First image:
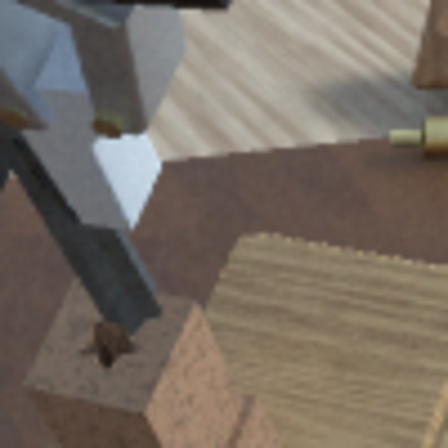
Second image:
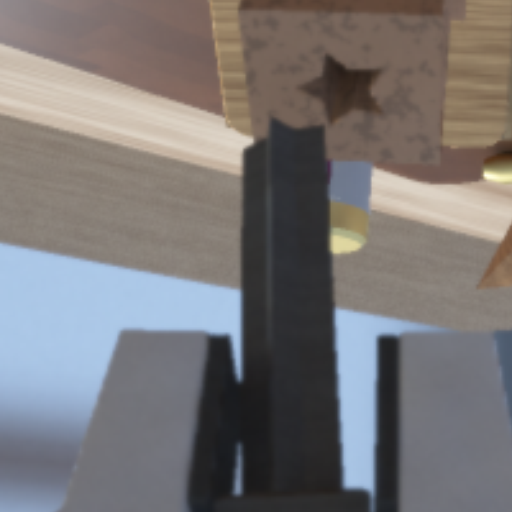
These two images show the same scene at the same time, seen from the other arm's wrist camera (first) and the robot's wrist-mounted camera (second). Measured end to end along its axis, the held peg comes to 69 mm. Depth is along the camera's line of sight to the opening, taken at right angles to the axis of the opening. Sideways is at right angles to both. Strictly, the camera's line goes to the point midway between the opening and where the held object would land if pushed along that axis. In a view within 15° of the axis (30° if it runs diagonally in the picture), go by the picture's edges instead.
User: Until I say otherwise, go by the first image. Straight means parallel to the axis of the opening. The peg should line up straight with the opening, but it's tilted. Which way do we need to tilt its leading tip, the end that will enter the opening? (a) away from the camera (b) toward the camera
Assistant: a

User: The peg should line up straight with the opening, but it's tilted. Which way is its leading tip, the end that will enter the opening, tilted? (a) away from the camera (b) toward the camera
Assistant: b

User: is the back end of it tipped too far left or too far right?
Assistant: left

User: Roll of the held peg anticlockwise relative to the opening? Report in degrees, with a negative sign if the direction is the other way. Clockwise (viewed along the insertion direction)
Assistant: 0
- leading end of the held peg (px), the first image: x=136, y=311
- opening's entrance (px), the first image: x=109, y=343
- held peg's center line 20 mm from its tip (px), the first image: x=88, y=230
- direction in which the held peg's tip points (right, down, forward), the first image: [0.38, 0.61, 0.70]
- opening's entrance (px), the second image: x=343, y=90
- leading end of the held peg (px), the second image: x=288, y=145
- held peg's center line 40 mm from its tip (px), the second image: x=296, y=449
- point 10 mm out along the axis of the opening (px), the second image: x=333, y=146
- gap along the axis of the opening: 6 mm
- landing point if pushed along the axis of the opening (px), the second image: x=296, y=110
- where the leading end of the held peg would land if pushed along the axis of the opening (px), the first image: x=147, y=332
